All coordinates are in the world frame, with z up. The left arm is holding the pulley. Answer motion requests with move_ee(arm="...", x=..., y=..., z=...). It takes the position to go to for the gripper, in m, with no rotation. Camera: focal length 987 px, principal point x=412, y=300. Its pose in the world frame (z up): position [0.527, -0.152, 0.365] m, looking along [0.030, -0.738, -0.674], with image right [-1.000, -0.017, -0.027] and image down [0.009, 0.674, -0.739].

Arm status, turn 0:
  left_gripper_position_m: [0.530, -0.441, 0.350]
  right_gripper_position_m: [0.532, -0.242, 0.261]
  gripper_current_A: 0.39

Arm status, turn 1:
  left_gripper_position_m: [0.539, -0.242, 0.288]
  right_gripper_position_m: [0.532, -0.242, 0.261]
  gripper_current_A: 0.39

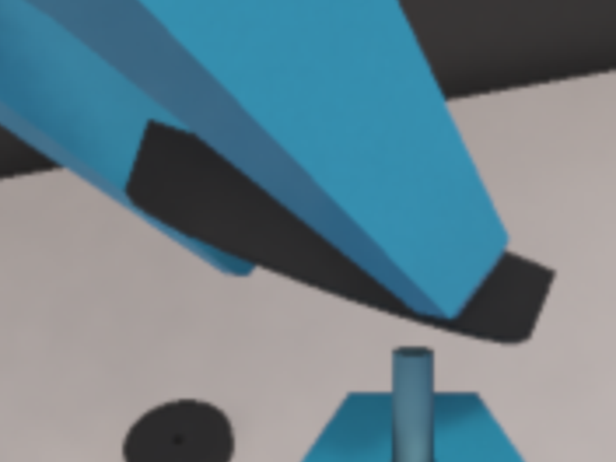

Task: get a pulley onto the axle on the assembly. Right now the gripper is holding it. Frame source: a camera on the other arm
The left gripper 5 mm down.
move_ee(arm="left", x=0.539, y=-0.242, z=0.283)
